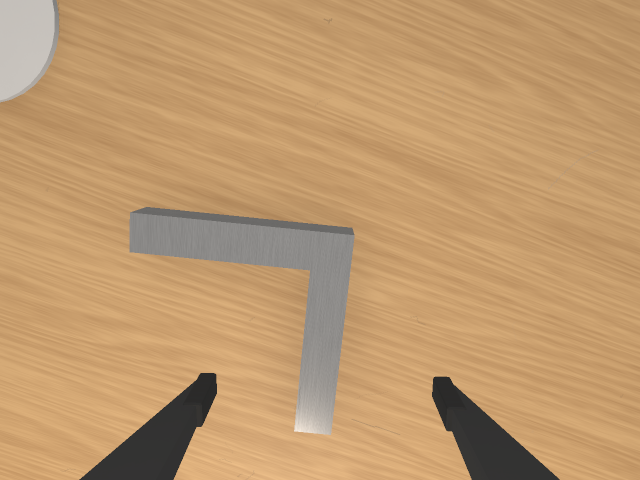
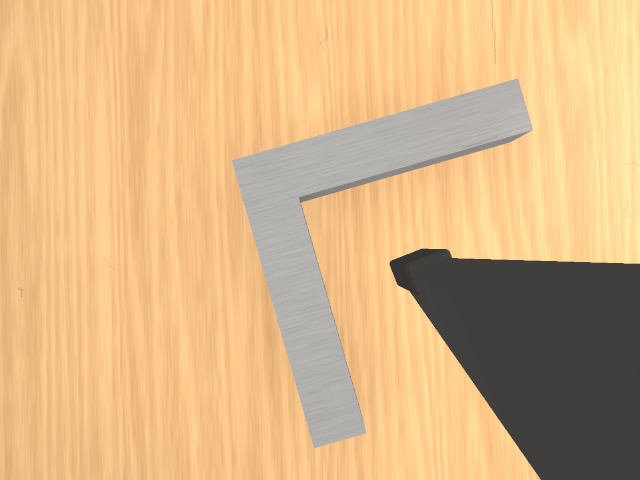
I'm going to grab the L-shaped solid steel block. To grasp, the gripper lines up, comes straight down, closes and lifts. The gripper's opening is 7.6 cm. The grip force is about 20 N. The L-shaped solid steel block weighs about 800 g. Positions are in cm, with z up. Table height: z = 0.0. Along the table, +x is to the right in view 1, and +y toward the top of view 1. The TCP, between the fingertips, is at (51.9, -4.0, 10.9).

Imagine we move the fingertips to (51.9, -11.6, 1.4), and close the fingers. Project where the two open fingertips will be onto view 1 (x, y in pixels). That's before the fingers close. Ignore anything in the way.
(261, 417) and (389, 419)

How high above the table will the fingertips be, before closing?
1.4 cm

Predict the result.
It swings in the fingers, since they grip too far from its center of mass.

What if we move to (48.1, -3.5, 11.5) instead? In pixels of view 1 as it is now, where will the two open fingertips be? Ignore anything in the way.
(101, 377) and (324, 381)

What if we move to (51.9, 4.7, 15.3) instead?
(149, 121) and (500, 124)

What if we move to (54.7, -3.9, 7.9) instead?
(300, 344) and (483, 346)

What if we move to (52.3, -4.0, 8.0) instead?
(243, 347) and (425, 350)

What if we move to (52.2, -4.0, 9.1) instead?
(235, 359) and (428, 362)

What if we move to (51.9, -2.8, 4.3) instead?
(247, 291) and (402, 293)

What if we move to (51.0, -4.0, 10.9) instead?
(189, 383) and (404, 386)
